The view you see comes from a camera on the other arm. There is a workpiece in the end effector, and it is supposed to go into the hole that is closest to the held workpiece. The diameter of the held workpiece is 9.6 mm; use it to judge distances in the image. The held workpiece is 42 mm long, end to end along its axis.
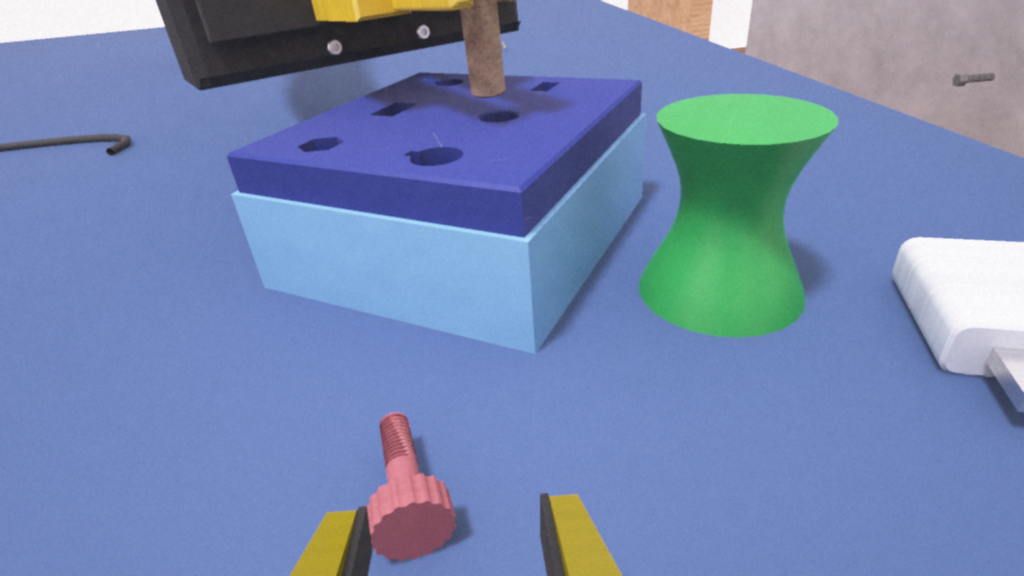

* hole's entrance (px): (498, 116)
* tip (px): (488, 93)
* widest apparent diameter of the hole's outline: 39 px
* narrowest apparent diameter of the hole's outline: 11 px
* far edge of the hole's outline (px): (498, 110)
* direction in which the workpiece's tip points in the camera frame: [0.09, 0.79, 0.61]

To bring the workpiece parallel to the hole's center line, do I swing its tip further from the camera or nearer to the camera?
nearer

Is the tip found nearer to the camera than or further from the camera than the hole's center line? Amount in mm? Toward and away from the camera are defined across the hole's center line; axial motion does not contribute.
nearer, 3.7 mm

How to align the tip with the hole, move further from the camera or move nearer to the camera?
further

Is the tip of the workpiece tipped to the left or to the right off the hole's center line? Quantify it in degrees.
right, 1 degree

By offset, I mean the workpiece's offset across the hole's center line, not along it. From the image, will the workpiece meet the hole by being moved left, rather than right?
No

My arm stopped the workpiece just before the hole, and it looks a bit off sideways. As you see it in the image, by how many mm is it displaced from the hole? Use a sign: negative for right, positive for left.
+2.4 mm
